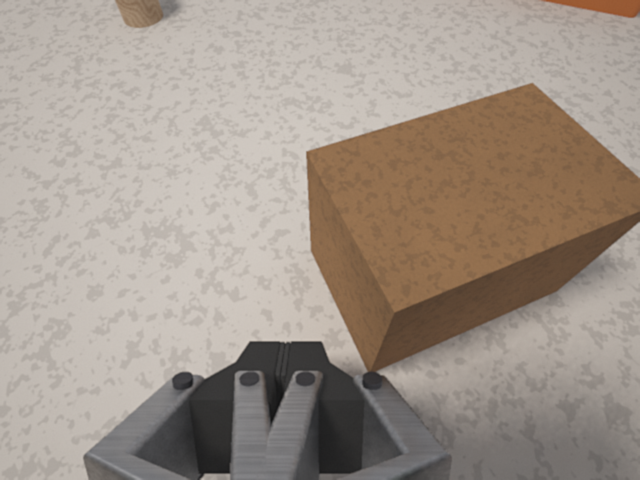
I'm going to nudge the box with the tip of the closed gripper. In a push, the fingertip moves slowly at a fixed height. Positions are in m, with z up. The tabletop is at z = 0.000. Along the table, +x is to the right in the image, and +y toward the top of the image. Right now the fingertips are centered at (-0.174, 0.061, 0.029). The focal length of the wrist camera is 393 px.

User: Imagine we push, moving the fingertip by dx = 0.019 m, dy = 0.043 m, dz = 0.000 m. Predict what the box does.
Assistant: It slides, and turns clockwise by about 10° (seen from above).

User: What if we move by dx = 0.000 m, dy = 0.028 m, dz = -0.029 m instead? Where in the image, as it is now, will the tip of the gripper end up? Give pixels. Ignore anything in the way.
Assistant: (295, 317)

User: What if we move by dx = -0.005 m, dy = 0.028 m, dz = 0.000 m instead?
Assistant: (273, 283)

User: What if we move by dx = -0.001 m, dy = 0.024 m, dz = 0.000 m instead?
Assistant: (287, 295)

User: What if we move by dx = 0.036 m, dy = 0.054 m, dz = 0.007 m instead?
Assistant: (398, 206)
